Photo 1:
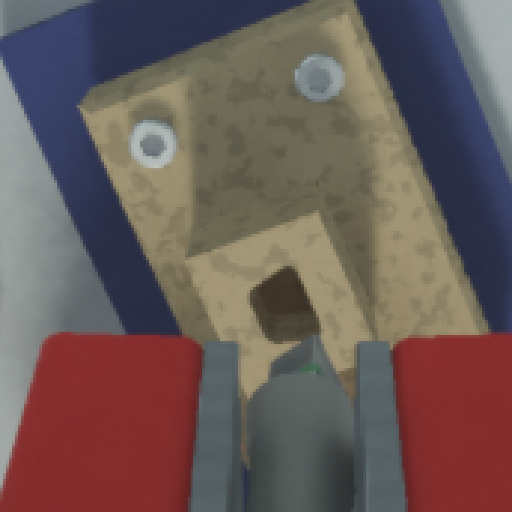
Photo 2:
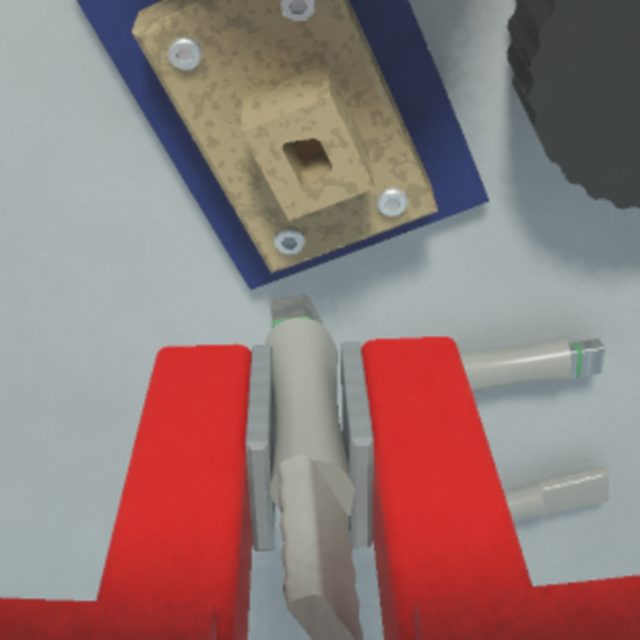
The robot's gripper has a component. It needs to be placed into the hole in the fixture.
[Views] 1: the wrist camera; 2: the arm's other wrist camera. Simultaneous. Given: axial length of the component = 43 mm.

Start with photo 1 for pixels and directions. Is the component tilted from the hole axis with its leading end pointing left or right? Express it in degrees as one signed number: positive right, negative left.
+2.1
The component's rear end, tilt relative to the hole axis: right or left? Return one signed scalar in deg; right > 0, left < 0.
-2.1
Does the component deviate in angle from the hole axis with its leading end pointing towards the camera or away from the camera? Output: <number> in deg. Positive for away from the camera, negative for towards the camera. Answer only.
-4.6
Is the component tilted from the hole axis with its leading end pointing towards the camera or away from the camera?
towards
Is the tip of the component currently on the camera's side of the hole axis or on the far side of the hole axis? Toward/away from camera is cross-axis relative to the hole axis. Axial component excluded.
camera's side
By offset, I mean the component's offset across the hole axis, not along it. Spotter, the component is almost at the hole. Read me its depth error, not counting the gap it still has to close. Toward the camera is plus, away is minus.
+5 mm
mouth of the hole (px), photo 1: (283, 310)
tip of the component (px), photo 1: (308, 379)
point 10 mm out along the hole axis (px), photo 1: (281, 355)
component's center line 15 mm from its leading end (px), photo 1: (300, 500)
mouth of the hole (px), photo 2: (309, 160)
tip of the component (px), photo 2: (298, 315)
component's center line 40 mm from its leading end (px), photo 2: (323, 602)
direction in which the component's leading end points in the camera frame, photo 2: [-0.03, -0.49, 0.87]
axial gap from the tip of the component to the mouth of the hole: 25 mm
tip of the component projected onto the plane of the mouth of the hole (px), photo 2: (295, 193)
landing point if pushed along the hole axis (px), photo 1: (306, 257)
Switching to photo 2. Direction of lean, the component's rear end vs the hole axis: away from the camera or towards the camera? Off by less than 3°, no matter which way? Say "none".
towards
